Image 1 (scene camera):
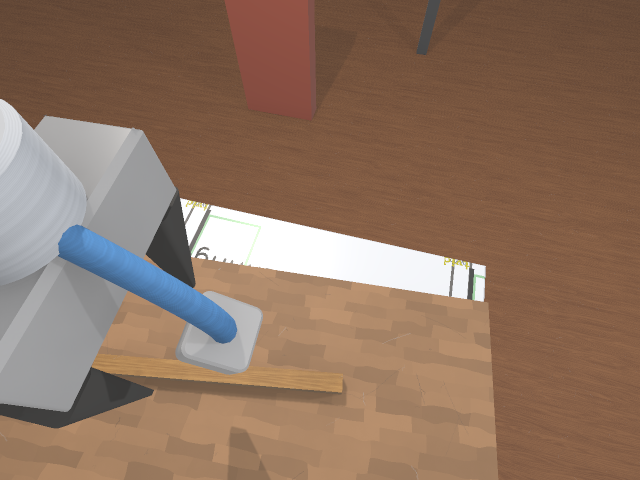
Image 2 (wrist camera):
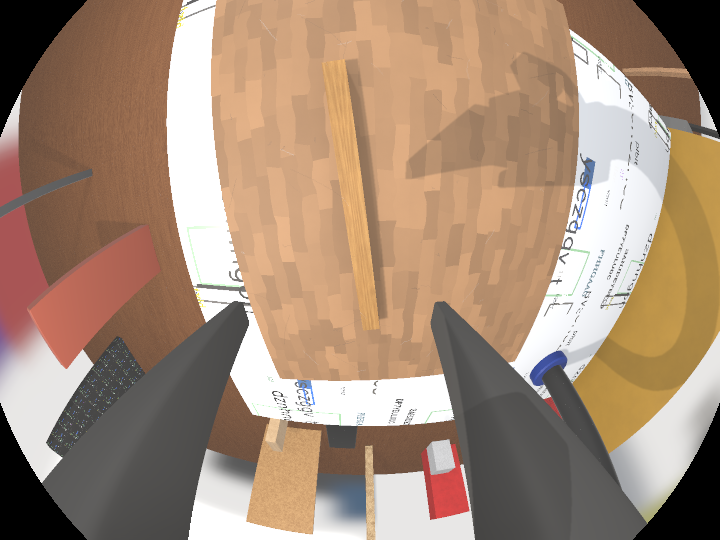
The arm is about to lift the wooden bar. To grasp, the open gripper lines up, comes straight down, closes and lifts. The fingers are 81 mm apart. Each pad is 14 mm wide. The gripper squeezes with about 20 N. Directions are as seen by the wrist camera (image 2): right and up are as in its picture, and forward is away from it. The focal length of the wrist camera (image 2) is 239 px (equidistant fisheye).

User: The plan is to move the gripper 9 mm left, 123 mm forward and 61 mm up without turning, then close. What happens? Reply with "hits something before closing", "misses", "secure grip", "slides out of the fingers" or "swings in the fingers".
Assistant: secure grip

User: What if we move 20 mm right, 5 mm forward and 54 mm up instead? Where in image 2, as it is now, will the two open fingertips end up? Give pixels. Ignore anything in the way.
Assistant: (292, 192) and (467, 194)

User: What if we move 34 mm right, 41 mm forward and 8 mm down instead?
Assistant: (332, 316) and (463, 312)

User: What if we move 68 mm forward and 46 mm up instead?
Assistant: (289, 232) and (403, 230)

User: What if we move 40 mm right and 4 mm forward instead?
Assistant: (335, 313) and (505, 307)

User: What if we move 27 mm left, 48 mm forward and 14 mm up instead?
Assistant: (242, 276) and (366, 276)

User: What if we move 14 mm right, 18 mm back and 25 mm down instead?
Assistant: (263, 384) and (474, 380)

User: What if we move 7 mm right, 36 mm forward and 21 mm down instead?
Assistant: (285, 336) and (423, 336)

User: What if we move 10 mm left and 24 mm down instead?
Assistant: (233, 360) and (408, 366)
